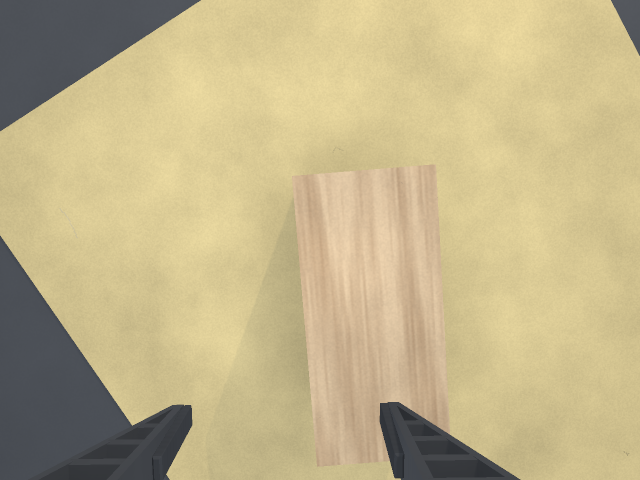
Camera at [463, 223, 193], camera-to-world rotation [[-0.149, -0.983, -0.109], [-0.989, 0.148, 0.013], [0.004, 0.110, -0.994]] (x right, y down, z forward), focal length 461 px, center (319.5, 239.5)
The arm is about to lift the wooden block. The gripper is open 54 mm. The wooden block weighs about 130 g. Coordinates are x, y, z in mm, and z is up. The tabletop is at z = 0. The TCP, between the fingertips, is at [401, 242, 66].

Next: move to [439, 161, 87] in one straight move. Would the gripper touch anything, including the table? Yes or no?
No

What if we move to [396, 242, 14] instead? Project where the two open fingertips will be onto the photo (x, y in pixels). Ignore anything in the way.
[229, 361] and [363, 359]

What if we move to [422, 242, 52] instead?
[193, 329] and [364, 327]
